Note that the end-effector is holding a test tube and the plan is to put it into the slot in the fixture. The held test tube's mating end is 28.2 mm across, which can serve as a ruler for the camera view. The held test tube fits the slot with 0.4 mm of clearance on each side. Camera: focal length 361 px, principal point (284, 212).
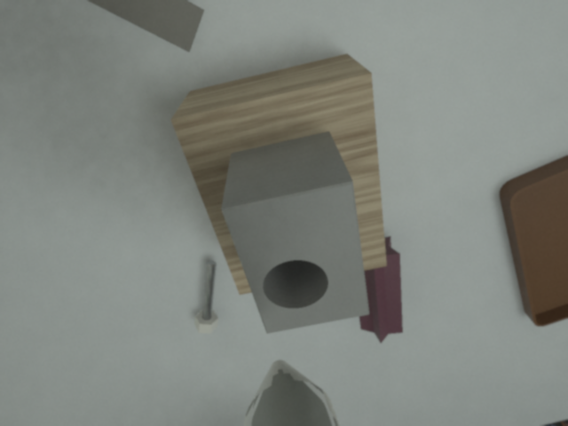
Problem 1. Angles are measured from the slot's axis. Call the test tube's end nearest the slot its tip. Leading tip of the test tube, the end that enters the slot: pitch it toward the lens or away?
Toward the lens

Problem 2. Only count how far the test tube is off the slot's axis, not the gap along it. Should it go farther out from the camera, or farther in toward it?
Farther in toward the camera, 10.7 mm.

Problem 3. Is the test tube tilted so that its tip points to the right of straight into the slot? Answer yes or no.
no

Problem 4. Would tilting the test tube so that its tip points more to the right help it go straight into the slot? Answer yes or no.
yes

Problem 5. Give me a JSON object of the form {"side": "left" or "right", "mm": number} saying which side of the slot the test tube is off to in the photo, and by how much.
{"side": "left", "mm": 9.3}

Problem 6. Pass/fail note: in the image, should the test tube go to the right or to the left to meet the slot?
To the right

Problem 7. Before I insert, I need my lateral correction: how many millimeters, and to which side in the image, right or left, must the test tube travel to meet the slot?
9.3 mm, right
